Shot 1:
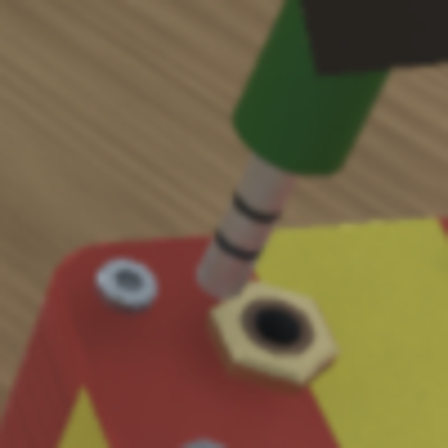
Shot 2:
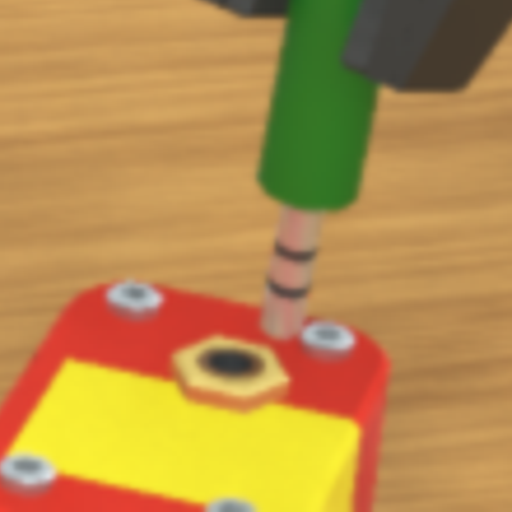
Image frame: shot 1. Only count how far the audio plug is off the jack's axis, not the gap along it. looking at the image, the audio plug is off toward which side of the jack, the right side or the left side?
the left side
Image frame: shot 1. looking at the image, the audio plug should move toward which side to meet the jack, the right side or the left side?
the right side
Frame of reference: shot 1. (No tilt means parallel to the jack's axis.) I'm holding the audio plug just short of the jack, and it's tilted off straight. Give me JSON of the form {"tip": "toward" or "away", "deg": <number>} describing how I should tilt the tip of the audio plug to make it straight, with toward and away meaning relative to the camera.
{"tip": "away", "deg": 7}
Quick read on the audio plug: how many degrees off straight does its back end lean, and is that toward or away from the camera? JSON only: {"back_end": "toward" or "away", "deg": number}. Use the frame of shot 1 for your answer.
{"back_end": "away", "deg": 7}
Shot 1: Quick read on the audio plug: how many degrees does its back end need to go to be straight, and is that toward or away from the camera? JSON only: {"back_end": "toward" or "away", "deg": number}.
{"back_end": "toward", "deg": 7}
